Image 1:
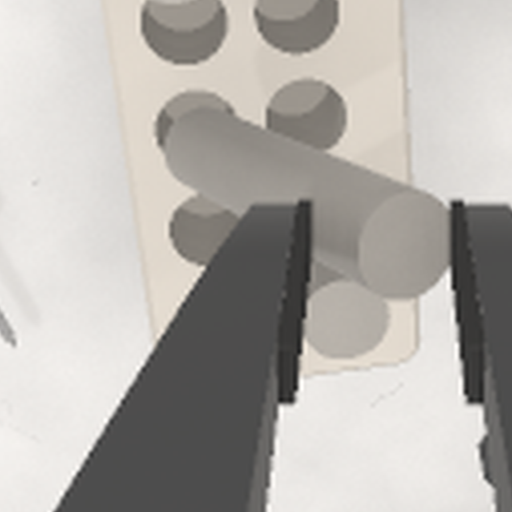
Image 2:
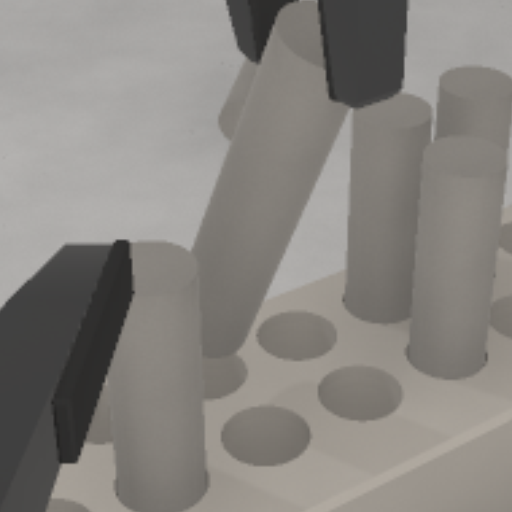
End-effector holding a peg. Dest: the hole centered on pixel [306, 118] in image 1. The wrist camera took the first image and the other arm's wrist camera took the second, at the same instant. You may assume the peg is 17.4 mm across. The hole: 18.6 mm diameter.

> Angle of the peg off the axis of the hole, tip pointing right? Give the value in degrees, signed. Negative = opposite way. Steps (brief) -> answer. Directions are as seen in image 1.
Tip at (203, 147)
50 mm back along its center line: (311, 199)
If it were straight, that would be at (211, 244)
The difference has a component of 106.7 px right
At about 5.78 px/mm, that's 106.7 / 5.78 = 18.5 mm
Its tail end leans asin(18.5 / 50) = 22° that way, so its tip points left
Answer: -22
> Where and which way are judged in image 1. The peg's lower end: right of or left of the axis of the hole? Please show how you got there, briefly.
Tip at (203, 147), hole at (306, 118)
Gap along the axis ≈ 13.6 mm
Pushed straight in, it lands at (201, 127)
Its miss has a component of 104.4 px left
Scale that way ≈ 4.49 px/mm
Offset = 104.4 / 4.49 = 23.3 mm
Answer: left
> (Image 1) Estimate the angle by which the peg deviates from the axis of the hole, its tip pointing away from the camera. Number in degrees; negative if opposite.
3
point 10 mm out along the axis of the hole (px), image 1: (311, 132)
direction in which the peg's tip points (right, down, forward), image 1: [-0.51, -0.22, 0.83]
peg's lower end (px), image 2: (207, 324)
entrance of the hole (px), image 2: (265, 435)
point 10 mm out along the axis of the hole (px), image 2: (265, 398)
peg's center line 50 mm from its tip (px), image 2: (272, 165)
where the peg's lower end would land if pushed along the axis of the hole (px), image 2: (209, 374)
